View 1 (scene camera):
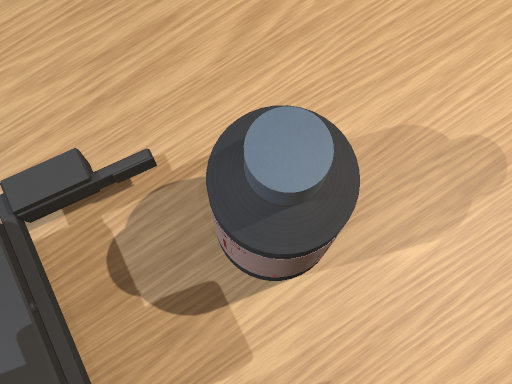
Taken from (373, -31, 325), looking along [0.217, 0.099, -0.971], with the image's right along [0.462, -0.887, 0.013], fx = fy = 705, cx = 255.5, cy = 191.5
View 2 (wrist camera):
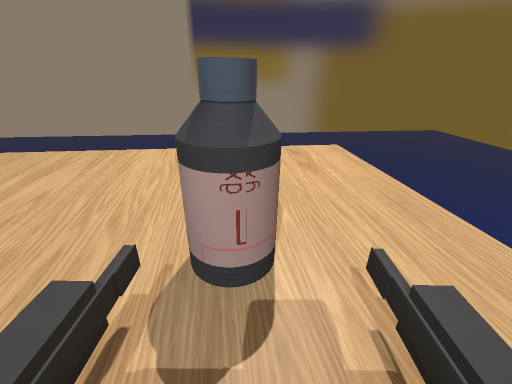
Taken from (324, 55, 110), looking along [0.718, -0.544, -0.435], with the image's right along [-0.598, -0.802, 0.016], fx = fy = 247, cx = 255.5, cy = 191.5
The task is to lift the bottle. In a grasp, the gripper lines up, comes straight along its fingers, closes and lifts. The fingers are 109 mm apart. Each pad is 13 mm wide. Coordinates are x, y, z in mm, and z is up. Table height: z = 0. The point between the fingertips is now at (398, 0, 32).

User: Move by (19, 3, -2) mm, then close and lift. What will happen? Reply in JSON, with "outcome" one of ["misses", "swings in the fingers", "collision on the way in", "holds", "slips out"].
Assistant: {"outcome": "slips out"}

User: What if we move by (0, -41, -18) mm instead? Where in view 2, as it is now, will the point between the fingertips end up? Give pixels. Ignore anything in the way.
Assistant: (308, 253)

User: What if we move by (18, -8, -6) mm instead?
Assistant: (246, 242)

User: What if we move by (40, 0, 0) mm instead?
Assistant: (213, 219)

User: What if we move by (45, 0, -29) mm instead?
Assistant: (212, 253)
